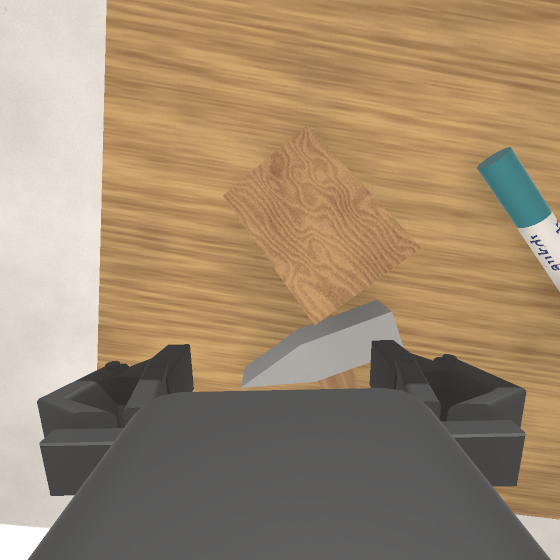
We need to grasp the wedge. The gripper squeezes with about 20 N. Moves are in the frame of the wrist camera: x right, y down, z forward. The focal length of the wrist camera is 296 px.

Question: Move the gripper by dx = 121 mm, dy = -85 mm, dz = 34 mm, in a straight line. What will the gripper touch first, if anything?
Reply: The wedge

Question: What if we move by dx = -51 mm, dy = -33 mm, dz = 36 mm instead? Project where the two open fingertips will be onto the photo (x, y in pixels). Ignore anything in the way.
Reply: (120, 289) and (260, 286)

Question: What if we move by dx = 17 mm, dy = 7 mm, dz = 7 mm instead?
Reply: (233, 378) and (402, 375)

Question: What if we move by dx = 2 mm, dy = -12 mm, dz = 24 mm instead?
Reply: (209, 329) and (360, 326)

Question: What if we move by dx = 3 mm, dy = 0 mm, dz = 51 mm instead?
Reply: (222, 342) and (350, 340)

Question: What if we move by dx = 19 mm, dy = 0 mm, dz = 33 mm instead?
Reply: (245, 349) and (387, 346)

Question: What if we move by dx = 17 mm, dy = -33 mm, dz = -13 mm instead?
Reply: (226, 293) and (424, 289)

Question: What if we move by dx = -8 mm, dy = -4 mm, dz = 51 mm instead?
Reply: (204, 335) and (332, 333)

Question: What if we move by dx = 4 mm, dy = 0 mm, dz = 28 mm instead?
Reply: (215, 352) and (362, 348)
